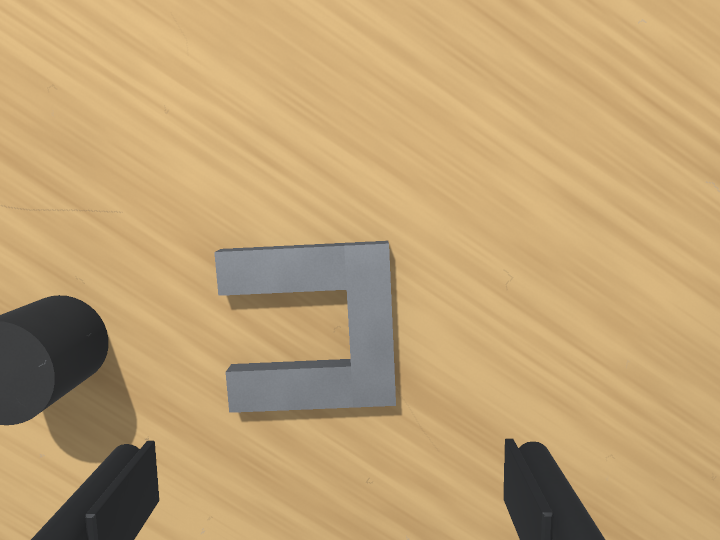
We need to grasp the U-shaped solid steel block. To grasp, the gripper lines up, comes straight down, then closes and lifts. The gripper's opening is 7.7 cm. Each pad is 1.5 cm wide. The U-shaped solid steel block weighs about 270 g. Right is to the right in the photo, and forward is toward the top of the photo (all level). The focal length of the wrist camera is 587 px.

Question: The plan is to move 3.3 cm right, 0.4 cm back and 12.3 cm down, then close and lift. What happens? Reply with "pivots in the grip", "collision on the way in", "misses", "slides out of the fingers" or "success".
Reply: success

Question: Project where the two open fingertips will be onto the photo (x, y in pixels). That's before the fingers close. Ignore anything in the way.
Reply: (337, 335) and (517, 333)

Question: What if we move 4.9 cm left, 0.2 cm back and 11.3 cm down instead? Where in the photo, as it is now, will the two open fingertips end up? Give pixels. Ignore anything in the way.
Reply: (138, 336) and (323, 334)
